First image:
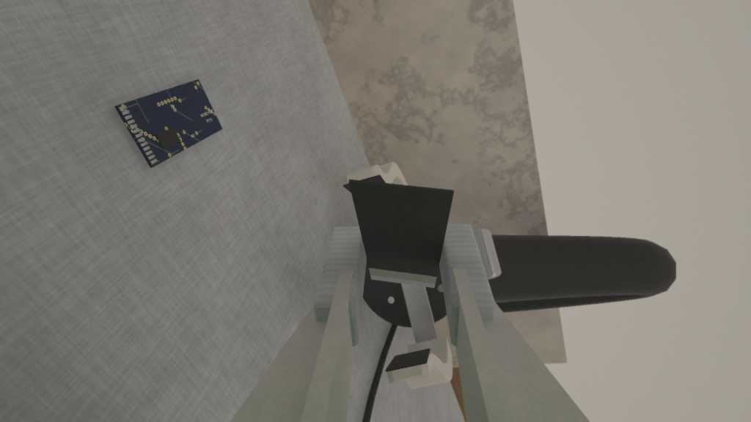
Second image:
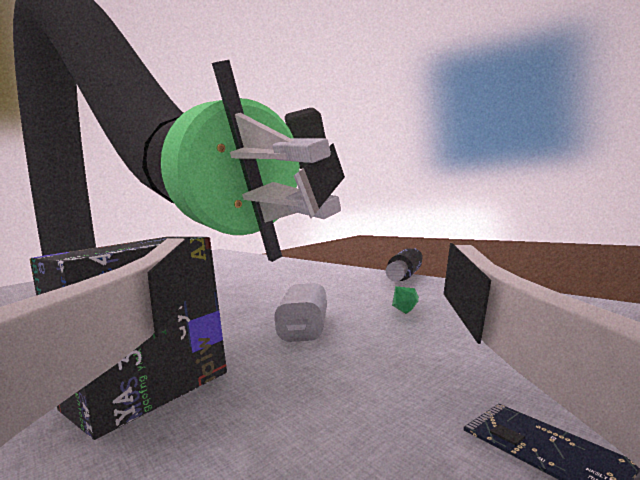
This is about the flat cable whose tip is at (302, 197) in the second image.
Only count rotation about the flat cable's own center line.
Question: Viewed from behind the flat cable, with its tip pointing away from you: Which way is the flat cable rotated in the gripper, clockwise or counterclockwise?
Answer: clockwise

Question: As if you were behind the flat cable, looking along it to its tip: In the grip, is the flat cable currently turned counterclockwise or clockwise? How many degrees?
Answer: clockwise, 9 deg
